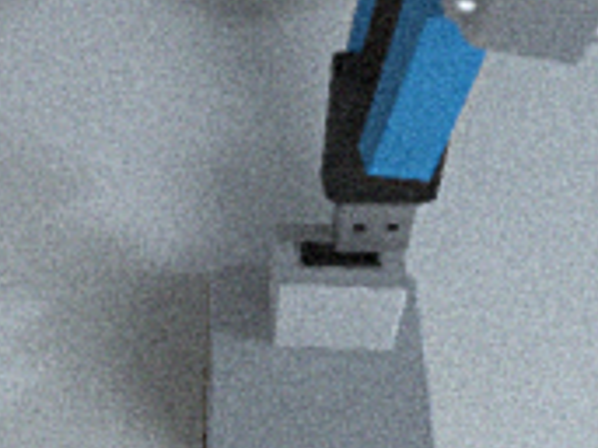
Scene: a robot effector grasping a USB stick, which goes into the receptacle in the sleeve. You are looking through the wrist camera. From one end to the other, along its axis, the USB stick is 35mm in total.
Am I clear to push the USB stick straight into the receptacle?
Not yet. Twist the USB stick 5° clockwise, as seen from its tail end. Move the USB stick 4.1 mm to the left and 3.8 mm nearer to the camera. Then slide it straight in.
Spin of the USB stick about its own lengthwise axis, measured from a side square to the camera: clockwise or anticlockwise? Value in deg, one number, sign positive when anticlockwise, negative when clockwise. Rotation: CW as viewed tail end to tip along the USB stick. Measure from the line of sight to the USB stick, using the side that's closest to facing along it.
18
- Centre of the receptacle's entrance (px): (340, 255)
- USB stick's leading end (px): (368, 242)
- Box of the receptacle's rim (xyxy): [300, 241, 381, 268]
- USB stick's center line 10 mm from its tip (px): (376, 197)
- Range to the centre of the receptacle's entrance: 16.1 cm
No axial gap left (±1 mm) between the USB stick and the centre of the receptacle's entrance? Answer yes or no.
Yes
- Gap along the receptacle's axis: 0.2 mm
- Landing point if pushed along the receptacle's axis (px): (368, 242)
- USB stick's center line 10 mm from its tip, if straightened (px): (376, 197)
